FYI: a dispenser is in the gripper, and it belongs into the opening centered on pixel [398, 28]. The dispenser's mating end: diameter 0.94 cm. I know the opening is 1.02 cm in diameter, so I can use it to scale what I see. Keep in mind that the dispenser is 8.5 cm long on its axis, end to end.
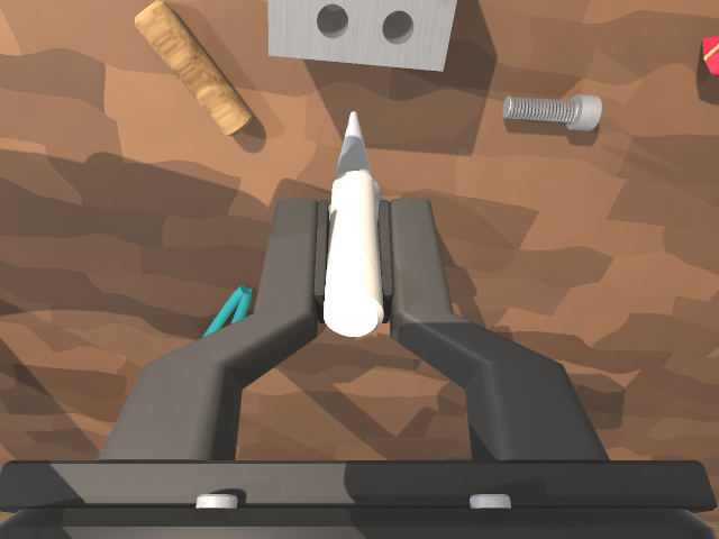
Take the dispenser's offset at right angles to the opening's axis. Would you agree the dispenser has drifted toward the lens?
No
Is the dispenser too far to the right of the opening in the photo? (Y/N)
N
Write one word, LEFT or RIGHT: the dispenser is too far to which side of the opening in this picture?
LEFT
